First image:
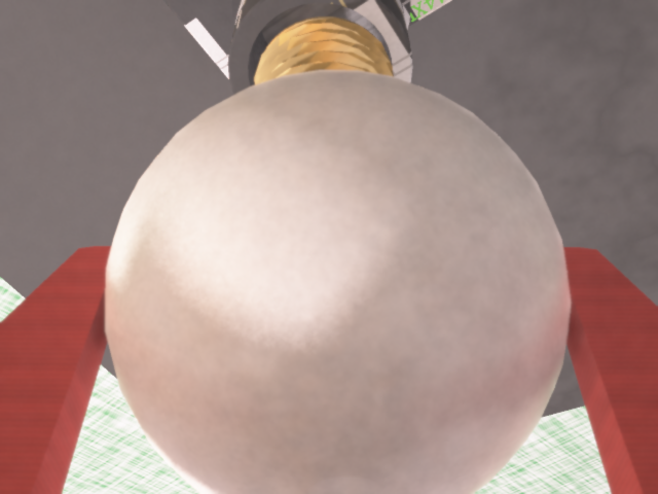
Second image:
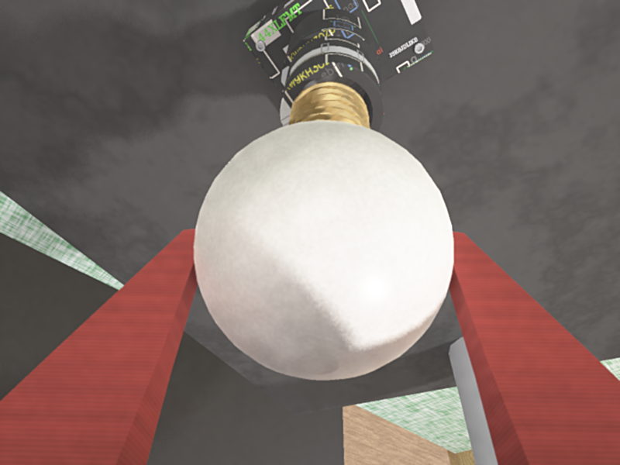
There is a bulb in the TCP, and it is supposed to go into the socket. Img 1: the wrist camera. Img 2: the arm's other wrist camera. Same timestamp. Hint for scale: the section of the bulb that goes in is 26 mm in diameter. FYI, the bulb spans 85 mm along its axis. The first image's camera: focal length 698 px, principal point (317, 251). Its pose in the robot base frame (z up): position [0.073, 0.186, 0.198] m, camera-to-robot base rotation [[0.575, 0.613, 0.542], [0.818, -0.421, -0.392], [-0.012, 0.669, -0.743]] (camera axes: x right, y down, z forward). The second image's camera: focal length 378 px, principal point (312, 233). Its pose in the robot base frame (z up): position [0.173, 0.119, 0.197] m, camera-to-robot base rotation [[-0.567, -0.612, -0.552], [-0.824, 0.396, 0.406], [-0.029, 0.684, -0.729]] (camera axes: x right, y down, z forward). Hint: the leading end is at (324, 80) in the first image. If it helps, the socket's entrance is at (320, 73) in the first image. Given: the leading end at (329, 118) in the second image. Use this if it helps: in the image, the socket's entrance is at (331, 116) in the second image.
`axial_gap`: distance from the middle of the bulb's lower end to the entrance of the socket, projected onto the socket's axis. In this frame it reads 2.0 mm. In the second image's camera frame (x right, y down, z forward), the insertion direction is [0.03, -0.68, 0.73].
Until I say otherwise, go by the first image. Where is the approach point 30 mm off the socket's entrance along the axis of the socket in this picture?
(318, 166)
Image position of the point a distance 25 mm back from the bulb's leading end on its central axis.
(328, 153)
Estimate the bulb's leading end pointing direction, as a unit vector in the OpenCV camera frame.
[-0.01, -0.64, 0.76]
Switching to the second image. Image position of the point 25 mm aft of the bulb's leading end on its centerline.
(327, 162)
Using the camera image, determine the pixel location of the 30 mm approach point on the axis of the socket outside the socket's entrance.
(332, 167)
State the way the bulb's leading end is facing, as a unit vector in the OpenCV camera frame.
[0.06, -0.71, 0.70]
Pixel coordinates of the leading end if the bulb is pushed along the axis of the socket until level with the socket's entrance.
(329, 115)
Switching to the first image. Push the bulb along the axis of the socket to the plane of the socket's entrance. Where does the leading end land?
(324, 75)
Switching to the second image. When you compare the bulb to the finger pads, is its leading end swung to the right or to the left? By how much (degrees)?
right, 2°
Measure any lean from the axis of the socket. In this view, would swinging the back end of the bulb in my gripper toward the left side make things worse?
Yes
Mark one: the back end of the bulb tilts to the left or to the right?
left
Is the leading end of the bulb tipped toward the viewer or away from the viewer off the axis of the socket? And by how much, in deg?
toward, 2°
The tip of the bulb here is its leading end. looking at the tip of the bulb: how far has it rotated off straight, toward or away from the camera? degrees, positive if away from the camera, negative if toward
-2°
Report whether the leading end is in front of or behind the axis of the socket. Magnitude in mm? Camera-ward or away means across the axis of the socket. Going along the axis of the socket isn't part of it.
0 mm
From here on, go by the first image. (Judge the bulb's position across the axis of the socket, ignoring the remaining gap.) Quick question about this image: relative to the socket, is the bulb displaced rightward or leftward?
It's displaced rightward.
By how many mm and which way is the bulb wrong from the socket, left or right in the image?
1 mm right
